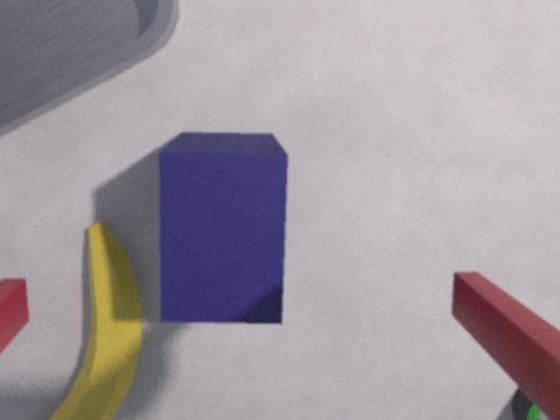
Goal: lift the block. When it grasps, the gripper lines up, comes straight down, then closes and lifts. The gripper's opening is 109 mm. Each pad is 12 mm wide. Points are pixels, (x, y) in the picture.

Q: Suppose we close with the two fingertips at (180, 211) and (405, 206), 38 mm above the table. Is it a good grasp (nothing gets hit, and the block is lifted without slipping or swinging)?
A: No
